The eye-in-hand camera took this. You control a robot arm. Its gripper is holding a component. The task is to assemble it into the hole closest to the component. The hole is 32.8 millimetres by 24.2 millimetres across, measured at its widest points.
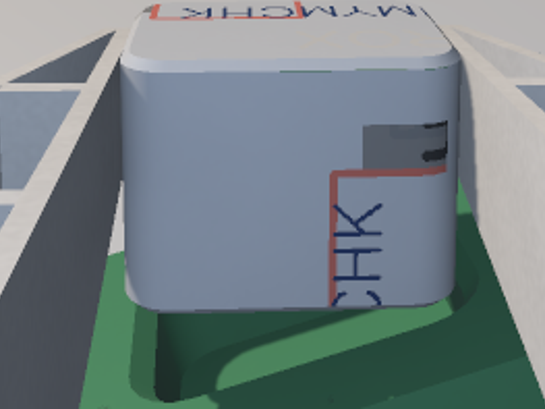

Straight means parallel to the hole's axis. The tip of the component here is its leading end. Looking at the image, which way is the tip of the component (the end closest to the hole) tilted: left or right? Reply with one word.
left

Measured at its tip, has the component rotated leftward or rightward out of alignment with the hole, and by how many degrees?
Leftward, 15°

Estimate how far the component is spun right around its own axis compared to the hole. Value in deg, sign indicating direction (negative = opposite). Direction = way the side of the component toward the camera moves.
-3

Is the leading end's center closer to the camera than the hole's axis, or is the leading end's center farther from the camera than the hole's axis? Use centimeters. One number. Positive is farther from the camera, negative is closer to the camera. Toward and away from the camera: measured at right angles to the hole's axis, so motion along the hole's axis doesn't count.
-0.35

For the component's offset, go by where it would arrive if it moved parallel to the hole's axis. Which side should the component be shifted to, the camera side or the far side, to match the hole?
The far side, 3.5 mm.

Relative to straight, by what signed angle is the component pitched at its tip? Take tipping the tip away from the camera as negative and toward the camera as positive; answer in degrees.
-2°

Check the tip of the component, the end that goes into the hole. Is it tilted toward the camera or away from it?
Away from it
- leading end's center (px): [286, 253]
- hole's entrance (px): [296, 285]
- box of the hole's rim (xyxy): [146, 195, 471, 400]
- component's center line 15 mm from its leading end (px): [286, 115]
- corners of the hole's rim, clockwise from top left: [154, 274], [413, 195], [471, 298], [146, 400]
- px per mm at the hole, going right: 9.2
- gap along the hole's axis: 0.56 cm
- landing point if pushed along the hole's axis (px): [300, 301]
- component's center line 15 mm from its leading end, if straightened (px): [247, 120]
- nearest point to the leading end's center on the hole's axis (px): [282, 238]
